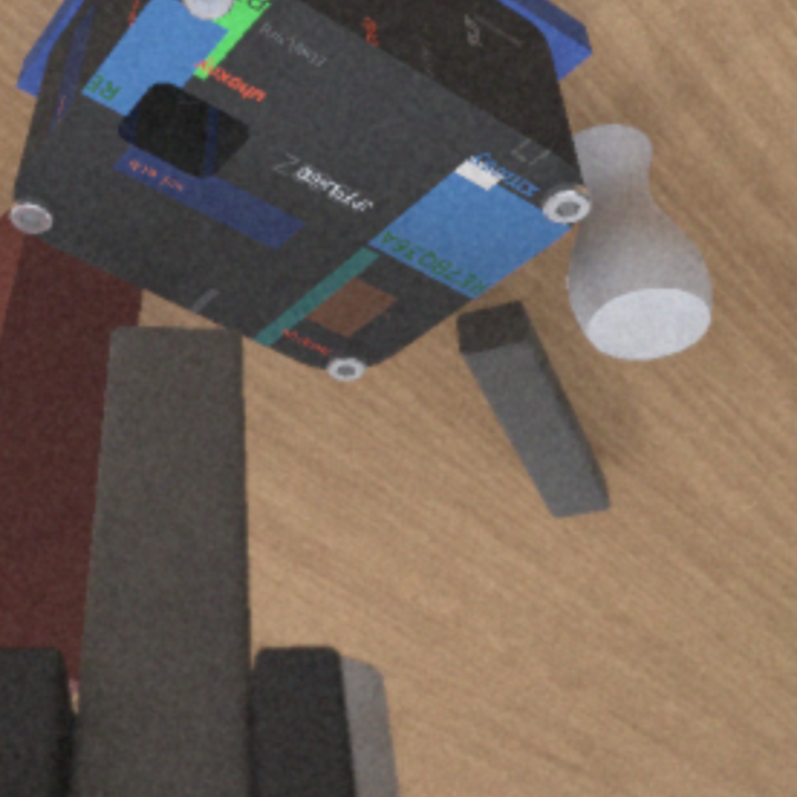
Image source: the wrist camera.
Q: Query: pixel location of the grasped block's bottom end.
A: x=177, y=360
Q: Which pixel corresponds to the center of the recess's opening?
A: x=183, y=132
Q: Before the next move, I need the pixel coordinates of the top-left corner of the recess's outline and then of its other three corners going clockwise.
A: x=158, y=75, x=257, y=129, x=206, y=183, x=110, y=134
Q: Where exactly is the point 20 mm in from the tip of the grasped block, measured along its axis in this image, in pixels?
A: x=172, y=506
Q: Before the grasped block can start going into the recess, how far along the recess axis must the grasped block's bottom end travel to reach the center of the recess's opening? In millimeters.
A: 43.6 mm
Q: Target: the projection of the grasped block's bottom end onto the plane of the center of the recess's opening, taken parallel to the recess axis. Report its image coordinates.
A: x=201, y=116
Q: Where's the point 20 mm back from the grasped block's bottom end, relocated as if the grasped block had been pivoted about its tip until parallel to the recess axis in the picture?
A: x=161, y=515
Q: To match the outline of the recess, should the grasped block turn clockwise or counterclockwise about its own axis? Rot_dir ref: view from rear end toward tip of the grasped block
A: Clockwise
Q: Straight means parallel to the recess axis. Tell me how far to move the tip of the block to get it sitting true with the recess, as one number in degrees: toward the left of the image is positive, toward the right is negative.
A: -3°
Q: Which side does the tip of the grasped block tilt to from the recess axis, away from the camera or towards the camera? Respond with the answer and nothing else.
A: Away
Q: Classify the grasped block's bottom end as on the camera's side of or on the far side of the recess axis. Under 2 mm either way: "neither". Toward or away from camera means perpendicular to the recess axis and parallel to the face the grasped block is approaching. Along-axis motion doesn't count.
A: Camera's side
